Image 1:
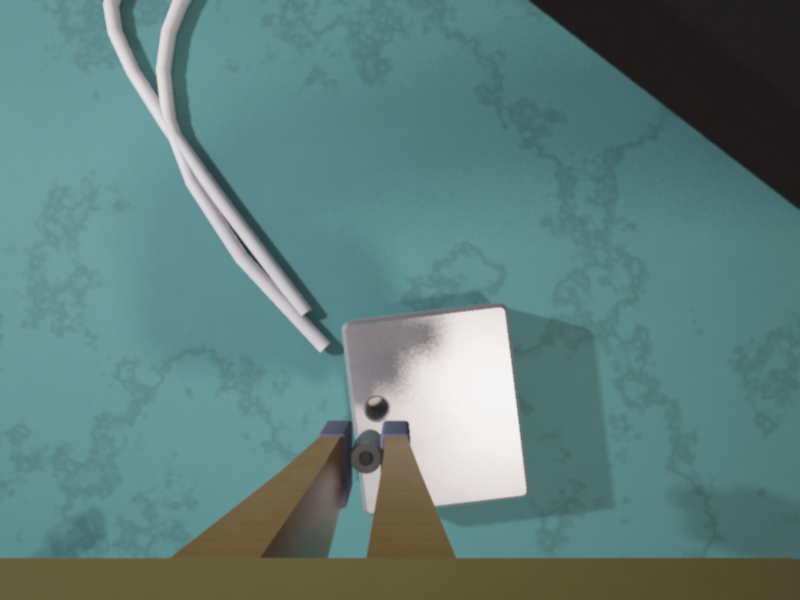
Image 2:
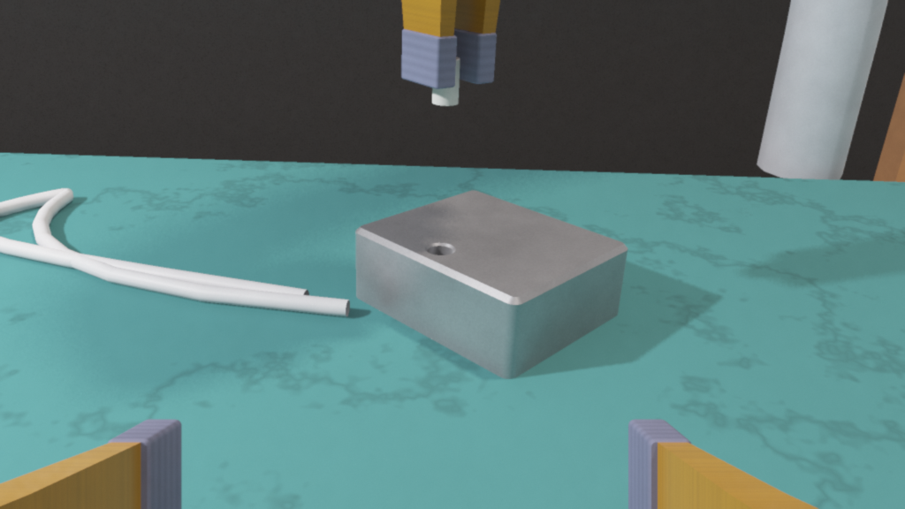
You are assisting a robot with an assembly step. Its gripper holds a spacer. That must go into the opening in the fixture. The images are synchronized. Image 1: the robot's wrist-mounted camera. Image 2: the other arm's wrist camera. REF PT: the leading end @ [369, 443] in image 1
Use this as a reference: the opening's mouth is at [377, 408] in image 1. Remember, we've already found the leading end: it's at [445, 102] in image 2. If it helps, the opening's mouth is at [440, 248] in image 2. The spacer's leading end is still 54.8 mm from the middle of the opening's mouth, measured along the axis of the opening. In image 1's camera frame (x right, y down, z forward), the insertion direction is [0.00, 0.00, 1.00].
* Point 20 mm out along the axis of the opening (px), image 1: [374, 419]
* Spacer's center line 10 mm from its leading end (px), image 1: [367, 452]
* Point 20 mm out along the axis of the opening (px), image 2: [442, 198]
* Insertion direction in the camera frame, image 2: [-0.04, 0.91, 0.41]
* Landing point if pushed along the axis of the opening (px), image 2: [439, 248]
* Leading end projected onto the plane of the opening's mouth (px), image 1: [377, 407]
